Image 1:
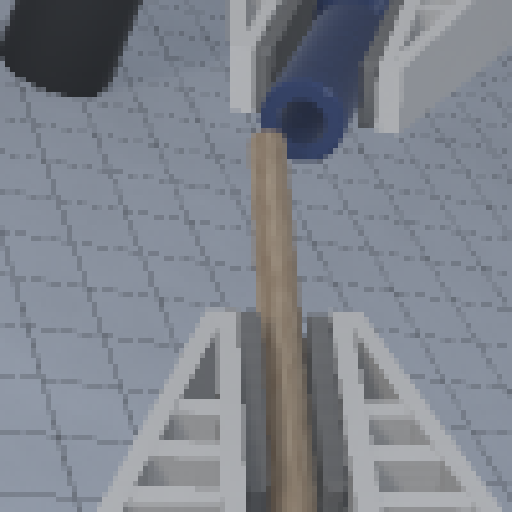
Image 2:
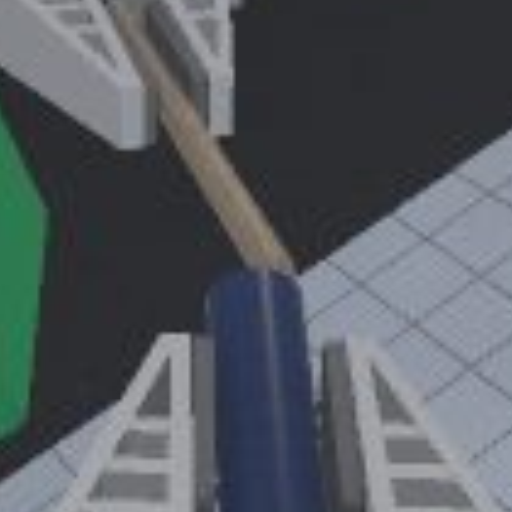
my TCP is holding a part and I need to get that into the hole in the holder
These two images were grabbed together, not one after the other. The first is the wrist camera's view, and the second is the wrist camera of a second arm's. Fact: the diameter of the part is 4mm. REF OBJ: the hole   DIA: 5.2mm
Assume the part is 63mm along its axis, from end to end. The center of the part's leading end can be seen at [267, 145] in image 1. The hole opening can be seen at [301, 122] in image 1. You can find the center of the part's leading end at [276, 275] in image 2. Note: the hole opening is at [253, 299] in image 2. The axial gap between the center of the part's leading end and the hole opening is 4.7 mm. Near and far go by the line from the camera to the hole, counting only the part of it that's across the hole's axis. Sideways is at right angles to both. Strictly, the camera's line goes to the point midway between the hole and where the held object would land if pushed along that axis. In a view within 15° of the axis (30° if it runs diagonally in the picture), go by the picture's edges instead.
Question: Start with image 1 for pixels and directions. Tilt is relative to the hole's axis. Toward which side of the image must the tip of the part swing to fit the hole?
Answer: Right
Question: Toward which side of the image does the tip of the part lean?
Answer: Left
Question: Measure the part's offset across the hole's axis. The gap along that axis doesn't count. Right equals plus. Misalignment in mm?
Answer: -1.9 mm
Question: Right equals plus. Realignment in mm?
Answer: 1.9 mm
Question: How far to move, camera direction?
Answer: 2.3 mm toward the camera.
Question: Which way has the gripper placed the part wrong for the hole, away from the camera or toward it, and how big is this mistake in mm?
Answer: Away from the camera, 2.3 mm.
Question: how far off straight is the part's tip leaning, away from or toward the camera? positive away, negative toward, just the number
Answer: -2°
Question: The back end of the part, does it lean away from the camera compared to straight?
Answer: Yes
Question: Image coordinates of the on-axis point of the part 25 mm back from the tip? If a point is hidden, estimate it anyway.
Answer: [277, 283]
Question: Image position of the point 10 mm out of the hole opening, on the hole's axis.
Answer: [283, 155]
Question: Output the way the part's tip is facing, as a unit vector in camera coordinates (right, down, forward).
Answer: [0.00, -0.55, 0.84]
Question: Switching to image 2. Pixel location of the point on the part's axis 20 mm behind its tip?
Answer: [216, 176]
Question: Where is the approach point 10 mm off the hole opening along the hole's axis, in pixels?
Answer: [247, 230]
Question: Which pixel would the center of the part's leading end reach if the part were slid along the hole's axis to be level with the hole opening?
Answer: [280, 308]
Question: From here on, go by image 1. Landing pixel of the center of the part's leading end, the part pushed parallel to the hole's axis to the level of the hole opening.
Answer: [276, 130]
